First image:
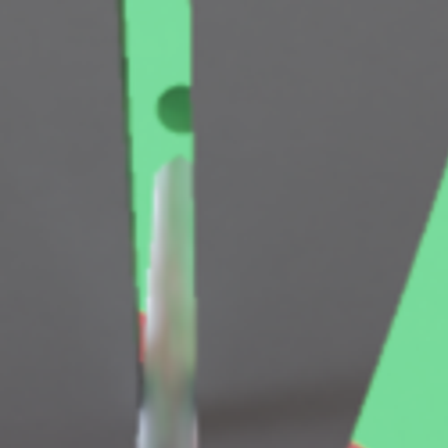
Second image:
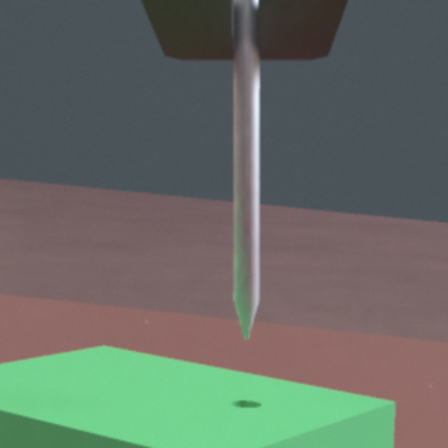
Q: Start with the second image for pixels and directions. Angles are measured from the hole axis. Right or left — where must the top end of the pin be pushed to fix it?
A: It must be pushed to the right.
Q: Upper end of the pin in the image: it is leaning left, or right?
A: left
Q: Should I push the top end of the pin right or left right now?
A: Right
